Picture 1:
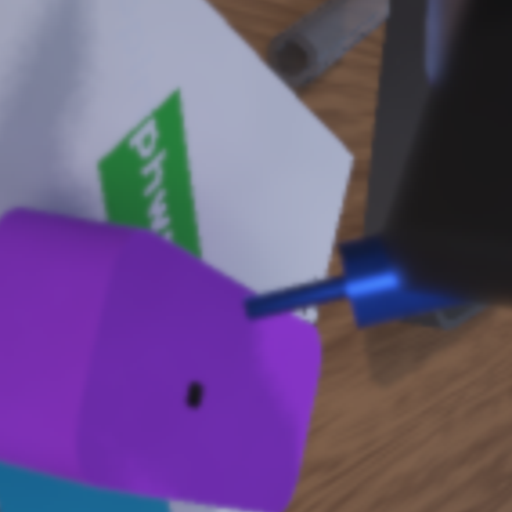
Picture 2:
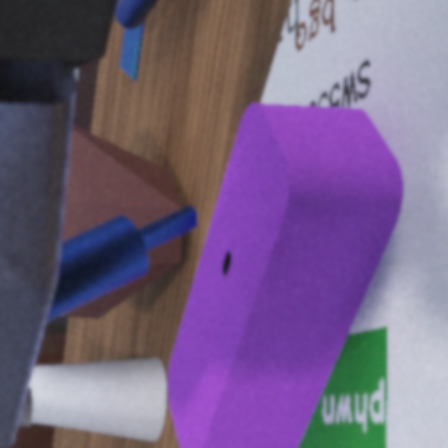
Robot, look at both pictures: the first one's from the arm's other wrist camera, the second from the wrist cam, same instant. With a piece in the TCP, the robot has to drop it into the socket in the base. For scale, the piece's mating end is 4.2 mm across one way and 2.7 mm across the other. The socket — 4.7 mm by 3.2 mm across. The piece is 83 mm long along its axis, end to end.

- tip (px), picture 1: (246, 310)
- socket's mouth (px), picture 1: (194, 395)
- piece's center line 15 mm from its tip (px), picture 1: (364, 282)
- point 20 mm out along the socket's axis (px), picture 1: (329, 423)
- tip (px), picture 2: (193, 215)
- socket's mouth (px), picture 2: (226, 263)
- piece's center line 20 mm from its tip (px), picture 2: (94, 262)
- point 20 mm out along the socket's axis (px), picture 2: (124, 258)
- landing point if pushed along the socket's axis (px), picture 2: (265, 219)
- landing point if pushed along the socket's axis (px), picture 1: (156, 292)
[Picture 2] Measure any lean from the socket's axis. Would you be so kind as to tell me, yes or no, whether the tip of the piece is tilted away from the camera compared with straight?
Yes
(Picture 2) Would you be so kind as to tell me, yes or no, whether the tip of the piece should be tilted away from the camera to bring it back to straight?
No
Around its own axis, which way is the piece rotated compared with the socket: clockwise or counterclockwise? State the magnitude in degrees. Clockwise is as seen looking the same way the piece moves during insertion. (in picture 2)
Can't tell exactly from this view: somewhere between 4° clockwise and 27° counterclockwise. I'd look again from closer, or from another side.
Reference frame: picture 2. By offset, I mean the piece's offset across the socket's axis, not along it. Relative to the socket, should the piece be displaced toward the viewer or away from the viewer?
Away from the viewer
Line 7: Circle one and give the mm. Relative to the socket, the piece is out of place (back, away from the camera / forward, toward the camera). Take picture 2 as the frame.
Forward, toward the camera, 18 mm
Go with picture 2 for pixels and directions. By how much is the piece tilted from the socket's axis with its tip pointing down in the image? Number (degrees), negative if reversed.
-26
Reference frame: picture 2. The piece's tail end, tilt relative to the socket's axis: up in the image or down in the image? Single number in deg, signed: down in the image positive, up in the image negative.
26
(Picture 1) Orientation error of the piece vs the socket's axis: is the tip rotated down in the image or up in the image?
down
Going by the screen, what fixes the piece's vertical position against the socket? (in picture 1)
Bring it lower
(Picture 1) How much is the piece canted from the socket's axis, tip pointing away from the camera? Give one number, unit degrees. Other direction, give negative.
-17
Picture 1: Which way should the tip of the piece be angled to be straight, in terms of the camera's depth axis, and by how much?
Away from the camera, 17°
